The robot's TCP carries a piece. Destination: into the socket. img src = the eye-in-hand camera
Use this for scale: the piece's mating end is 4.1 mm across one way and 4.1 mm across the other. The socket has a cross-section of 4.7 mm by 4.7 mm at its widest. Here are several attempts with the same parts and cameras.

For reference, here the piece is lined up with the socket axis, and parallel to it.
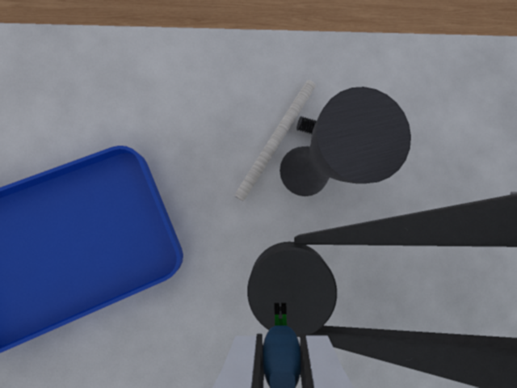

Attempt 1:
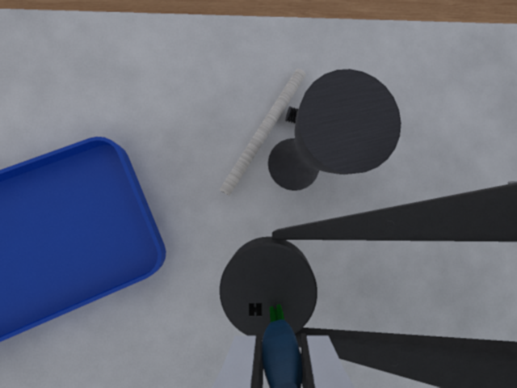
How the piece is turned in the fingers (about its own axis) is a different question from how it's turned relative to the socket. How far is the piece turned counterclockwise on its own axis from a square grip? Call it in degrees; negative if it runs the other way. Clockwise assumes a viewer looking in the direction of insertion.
15
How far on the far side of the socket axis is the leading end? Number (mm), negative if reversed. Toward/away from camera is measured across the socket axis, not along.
-1.0
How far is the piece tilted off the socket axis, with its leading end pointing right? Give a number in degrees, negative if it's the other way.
-5
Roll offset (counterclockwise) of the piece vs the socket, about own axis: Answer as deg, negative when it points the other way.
15

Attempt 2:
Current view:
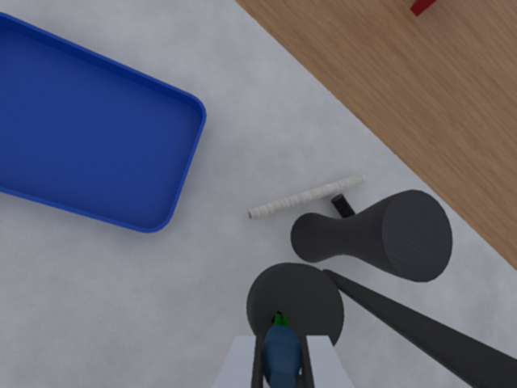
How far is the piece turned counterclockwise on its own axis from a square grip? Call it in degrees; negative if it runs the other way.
-12
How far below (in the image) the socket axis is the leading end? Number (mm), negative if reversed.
-0.1
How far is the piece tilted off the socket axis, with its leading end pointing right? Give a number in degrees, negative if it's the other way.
12
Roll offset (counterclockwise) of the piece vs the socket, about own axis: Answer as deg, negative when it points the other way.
26

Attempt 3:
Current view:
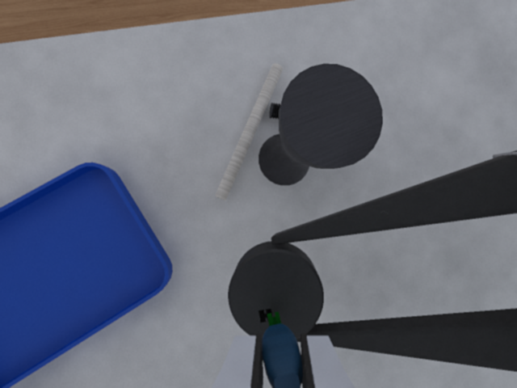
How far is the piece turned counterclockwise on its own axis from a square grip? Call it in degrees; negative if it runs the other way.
10
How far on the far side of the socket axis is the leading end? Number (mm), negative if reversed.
-0.8
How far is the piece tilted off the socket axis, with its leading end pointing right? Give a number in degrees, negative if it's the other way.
-5
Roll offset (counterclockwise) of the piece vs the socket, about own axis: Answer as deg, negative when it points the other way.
2
